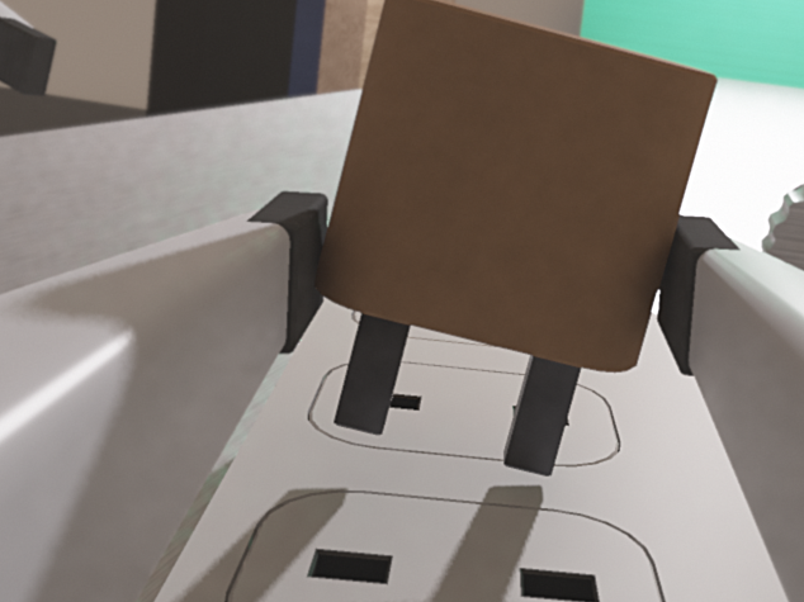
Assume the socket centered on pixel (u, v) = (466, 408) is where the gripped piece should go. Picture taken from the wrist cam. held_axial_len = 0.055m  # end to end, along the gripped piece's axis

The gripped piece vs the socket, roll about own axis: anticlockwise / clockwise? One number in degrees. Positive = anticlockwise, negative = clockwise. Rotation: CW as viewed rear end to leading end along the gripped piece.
-1
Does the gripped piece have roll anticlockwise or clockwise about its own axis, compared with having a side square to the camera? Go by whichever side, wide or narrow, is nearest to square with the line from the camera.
Anticlockwise
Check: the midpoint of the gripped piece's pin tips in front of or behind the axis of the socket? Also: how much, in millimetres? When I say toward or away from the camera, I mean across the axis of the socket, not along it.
In front, 22.7 mm
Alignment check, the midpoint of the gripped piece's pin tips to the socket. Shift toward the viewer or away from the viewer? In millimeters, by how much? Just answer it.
Away, 22.7 mm
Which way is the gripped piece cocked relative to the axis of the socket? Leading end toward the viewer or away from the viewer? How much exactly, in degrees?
0°
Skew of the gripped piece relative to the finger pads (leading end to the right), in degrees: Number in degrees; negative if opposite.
-11
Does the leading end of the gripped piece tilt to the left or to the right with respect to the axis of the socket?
Left
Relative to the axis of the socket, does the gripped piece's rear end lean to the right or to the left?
Right
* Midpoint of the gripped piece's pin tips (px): (443,446)
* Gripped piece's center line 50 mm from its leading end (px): (544,68)
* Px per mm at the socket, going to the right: 6.8
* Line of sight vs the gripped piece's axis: 67°
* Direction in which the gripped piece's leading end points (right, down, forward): [-0.26, 0.96, 0.11]
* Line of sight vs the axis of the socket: 69°
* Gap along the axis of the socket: 3.2 mm
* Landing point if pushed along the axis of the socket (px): (440,470)
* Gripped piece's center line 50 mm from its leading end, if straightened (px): (488,57)
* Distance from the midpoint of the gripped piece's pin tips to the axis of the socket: 22.8 mm
